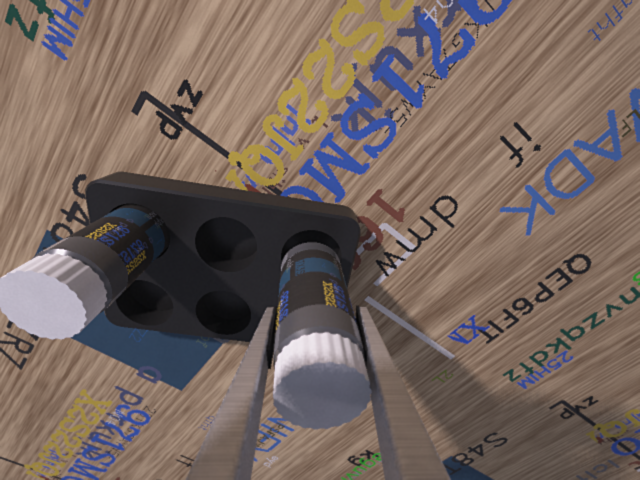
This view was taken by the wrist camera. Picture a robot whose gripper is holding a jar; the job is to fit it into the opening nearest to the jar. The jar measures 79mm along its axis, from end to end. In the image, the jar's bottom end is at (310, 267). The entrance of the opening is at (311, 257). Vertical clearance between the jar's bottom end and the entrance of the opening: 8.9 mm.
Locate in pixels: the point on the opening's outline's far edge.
(310, 283)

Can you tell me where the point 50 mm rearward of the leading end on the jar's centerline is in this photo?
(316, 331)

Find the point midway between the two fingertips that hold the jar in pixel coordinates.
(316, 313)

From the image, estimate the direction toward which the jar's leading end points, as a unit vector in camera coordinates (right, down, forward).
[-0.06, -0.41, 0.91]

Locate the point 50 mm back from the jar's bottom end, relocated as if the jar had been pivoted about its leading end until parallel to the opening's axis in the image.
(309, 331)

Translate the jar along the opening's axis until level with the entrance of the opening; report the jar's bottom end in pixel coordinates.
(311, 259)

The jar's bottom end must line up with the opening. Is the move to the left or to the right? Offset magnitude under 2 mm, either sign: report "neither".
neither
